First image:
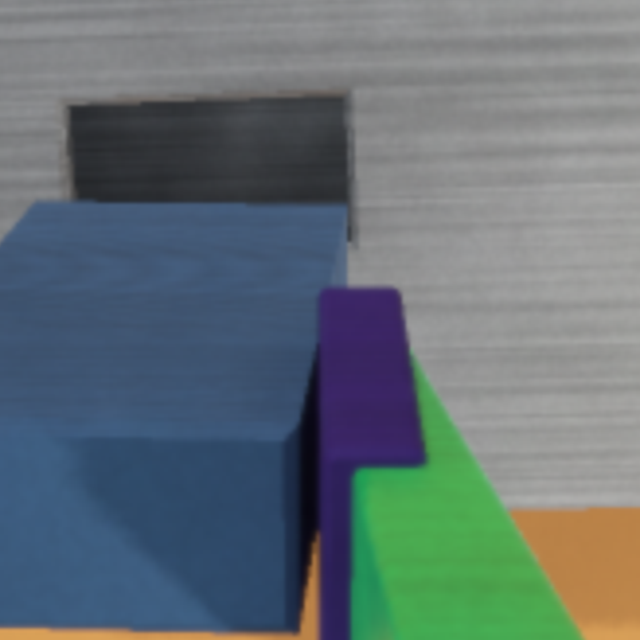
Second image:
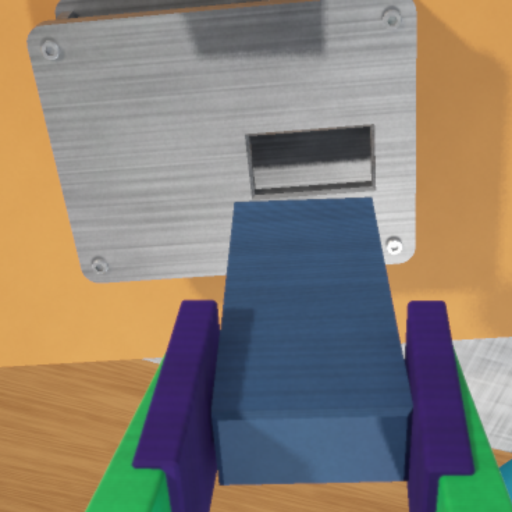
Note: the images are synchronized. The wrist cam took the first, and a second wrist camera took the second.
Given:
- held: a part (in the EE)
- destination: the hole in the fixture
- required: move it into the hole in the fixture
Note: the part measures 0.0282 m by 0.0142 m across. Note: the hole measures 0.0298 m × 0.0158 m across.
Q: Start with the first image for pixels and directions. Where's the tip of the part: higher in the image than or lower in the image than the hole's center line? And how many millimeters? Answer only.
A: 2 mm lower
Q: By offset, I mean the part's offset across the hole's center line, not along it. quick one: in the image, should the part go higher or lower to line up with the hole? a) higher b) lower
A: a
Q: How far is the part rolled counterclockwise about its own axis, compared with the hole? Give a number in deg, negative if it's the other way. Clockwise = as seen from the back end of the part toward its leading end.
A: -3
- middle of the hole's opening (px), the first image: (207, 175)
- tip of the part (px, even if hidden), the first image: (192, 278)
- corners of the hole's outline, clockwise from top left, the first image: (62, 106), (344, 96), (350, 244), (73, 252)
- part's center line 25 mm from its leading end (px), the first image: (159, 349)
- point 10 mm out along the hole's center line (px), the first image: (198, 194)
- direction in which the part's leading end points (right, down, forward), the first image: [0.06, -0.27, 0.96]
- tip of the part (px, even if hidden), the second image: (303, 228)
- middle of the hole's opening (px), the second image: (311, 163)
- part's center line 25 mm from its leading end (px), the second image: (306, 290)
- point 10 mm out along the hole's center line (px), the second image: (312, 179)
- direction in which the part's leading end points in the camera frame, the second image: [0.02, -0.56, 0.83]
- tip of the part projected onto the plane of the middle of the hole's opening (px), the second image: (302, 156)
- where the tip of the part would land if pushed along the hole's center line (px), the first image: (228, 191)
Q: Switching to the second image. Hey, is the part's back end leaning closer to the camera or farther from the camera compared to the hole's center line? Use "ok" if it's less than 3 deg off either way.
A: ok
